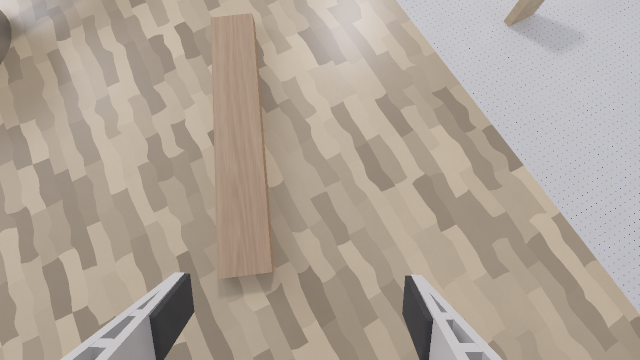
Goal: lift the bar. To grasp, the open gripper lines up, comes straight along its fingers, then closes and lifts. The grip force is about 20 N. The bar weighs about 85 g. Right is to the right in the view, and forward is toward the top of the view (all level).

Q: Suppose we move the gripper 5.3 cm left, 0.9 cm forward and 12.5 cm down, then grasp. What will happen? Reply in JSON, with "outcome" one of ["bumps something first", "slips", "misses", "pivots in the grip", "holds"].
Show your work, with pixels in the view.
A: Open fingertips: (194, 266) and (296, 267)
Their height above the table: 0.9 cm
Way in: clear.
The fingers overlap it by 0.8 cm from their tips.
Width at the pads: 4.3 cm
Once gripped, the pads press on it about 5° from head-on.
Weight: about 85 g
Center of mass: (239, 131)
The pads can hold that.
Answer: {"outcome": "holds"}

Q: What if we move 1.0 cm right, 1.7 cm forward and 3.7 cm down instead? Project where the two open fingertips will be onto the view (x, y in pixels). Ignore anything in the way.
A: (245, 251) and (402, 252)

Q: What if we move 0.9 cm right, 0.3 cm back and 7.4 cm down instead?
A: (257, 286) and (388, 288)

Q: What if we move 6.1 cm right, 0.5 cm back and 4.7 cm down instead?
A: (342, 295) and (495, 296)
